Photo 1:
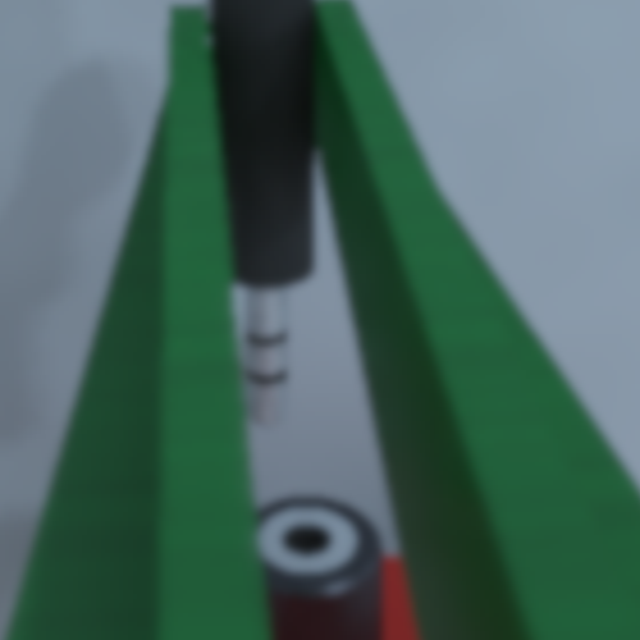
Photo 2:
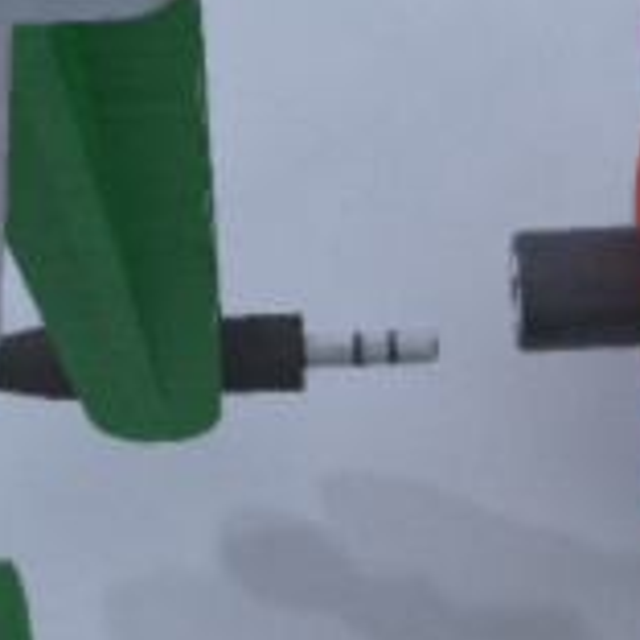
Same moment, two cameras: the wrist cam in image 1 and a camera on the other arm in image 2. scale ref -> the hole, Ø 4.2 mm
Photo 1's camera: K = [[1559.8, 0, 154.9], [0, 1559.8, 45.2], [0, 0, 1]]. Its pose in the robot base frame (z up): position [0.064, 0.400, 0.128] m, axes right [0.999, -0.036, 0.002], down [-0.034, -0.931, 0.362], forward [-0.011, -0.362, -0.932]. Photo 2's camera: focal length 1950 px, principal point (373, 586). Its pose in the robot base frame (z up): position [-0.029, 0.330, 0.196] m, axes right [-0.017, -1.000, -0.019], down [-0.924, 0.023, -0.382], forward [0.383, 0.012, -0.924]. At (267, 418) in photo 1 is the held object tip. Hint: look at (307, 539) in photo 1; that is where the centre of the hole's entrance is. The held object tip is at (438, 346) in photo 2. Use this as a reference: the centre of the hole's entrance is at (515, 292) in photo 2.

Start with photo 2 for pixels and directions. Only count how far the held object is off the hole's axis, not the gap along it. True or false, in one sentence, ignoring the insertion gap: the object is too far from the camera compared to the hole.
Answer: True, it is too far from the camera.
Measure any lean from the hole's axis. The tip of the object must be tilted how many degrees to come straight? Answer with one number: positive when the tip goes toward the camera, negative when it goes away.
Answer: -3°
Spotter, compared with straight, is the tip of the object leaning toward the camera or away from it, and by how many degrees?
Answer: Toward the camera, 3°
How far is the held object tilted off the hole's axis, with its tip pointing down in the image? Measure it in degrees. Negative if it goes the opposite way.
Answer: 0
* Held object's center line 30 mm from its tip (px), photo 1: (262, 77)
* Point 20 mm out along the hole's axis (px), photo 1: (300, 325)
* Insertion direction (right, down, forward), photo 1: [0.06, 0.93, 0.36]
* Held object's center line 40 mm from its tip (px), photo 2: (52, 362)
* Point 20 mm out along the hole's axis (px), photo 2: (317, 301)
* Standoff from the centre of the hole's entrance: 7.9 mm
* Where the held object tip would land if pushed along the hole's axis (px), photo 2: (514, 342)
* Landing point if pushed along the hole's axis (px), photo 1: (270, 497)
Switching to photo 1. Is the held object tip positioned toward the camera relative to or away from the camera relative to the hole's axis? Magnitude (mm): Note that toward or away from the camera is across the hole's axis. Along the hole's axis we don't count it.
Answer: Away, 5.5 mm
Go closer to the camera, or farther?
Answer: Closer.
